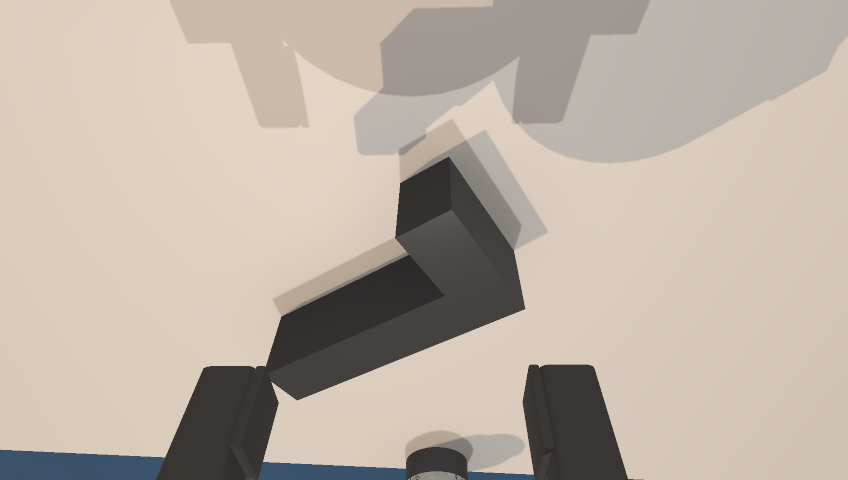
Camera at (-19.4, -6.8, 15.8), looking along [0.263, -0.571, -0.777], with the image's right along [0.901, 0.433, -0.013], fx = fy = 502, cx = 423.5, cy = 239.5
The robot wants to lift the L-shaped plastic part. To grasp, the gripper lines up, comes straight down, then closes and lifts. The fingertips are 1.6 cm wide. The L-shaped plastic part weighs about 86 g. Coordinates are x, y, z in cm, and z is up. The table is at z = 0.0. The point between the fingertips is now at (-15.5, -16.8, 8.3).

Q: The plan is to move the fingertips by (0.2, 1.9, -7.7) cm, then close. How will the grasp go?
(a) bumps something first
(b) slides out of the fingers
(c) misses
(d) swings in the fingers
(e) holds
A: b

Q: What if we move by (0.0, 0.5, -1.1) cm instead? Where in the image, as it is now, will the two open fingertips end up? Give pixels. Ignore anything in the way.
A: (288, 337) and (530, 336)

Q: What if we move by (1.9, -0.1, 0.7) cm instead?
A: (339, 430) and (593, 430)

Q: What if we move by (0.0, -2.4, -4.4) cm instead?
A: (286, 312) and (468, 311)

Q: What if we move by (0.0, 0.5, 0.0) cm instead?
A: (278, 372) and (537, 371)

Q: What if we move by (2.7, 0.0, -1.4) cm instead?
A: (376, 368) and (598, 367)

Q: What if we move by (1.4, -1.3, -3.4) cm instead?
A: (329, 327) and (524, 326)

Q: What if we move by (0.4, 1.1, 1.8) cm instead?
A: (285, 436) and (583, 435)
